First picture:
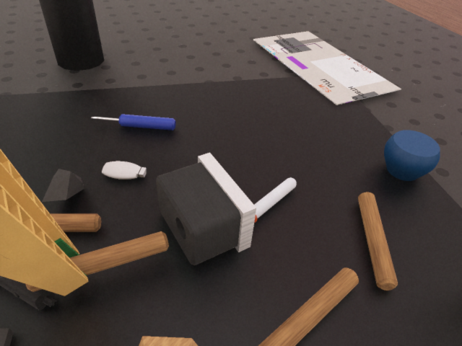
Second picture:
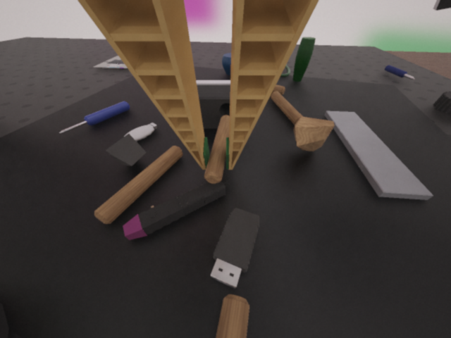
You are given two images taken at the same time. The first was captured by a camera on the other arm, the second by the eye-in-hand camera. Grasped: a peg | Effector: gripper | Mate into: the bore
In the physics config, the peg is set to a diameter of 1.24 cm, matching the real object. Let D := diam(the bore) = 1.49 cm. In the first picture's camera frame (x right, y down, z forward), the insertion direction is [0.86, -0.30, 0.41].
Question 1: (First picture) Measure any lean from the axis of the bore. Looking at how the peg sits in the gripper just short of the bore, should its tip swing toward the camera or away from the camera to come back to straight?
Its tip should swing 5° away from the camera.
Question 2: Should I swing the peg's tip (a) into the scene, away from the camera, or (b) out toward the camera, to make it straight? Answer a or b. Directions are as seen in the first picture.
a
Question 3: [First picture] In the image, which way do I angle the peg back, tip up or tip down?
Tip up
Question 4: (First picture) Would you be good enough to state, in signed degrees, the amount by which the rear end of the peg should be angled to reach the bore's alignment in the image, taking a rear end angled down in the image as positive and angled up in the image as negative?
+6°
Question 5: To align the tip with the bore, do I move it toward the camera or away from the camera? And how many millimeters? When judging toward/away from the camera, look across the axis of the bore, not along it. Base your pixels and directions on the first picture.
Toward, 4 mm
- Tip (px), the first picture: (166, 240)
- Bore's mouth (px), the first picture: (180, 228)
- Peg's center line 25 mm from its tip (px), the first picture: (126, 252)
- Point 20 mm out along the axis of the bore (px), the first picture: (150, 240)
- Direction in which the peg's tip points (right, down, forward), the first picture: [0.92, -0.23, 0.32]
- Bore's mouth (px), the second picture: (226, 110)
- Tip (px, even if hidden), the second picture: (226, 119)
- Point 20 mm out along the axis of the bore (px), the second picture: (226, 120)
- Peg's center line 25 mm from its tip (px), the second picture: (223, 134)
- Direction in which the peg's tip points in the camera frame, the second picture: [0.13, -0.72, 0.69]
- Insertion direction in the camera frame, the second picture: [0.00, -0.71, 0.70]
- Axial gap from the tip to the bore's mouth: 10 mm
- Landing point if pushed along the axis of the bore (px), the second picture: (226, 115)
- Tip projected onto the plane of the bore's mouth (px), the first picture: (181, 234)
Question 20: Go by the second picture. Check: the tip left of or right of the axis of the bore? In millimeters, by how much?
0 mm
